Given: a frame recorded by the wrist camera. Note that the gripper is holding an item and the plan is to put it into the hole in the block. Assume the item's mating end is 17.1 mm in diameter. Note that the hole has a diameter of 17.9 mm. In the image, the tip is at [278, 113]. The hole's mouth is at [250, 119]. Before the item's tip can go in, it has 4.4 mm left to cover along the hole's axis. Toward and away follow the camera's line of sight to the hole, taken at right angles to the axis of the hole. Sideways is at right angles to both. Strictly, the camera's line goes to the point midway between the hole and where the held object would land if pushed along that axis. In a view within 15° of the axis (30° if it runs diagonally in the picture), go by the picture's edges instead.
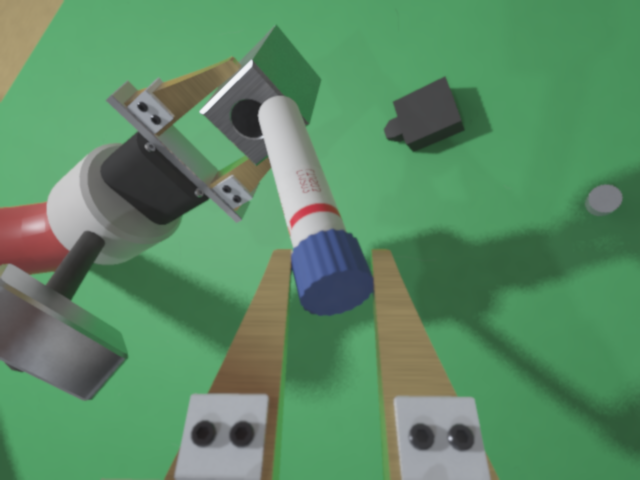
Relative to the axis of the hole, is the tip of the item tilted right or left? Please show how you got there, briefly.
Tip at [278, 113]
50 mm back along its center line: [304, 191]
If it were straight, that would be at [252, 178]
The difference has a component of 52.9 px right
At about 3.0 px/mm, that's 52.9 / 3.0 = 17.6 mm
Its back end leans asin(17.6 / 50) = 21° that way, so its tip points left
=> left

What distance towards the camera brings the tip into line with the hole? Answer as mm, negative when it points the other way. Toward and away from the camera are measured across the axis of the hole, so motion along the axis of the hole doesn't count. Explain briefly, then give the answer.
Tip at [278, 113], hole at [250, 119]
Gap along the axis ≈ 4.4 mm
Pushed straight in, it lands at [280, 109]
Its miss has a component of 23.3 px towards the camera
Scale that way ≈ 2.11 px/mm
Offset = 23.3 / 2.11 = 11.0 mm
=> -11.0

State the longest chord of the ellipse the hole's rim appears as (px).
43 px

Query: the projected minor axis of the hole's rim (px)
36 px

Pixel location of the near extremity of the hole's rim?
[258, 102]

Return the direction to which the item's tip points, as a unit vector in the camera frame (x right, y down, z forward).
[-0.24, -0.74, 0.63]

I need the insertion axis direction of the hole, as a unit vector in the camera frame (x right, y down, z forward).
[0.10, -0.67, 0.73]

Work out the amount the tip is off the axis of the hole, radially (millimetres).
14.6 mm
